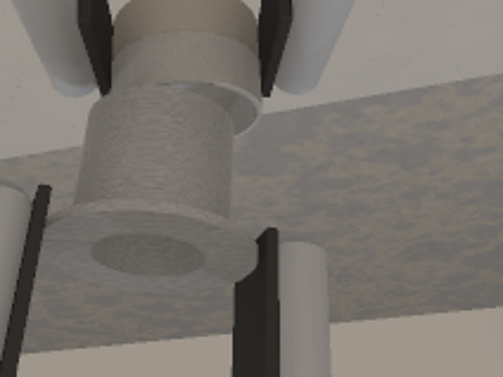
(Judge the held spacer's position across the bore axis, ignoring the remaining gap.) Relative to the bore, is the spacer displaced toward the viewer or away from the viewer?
Toward the viewer
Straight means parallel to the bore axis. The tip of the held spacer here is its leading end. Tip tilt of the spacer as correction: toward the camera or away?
As correction, the tip should be tilted 6° toward the camera.
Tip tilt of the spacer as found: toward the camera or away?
As found, the tip is tilted 6° away from the camera.
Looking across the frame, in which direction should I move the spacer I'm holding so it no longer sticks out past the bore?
To the right.
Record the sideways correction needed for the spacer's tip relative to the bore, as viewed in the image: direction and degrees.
Left, 5°
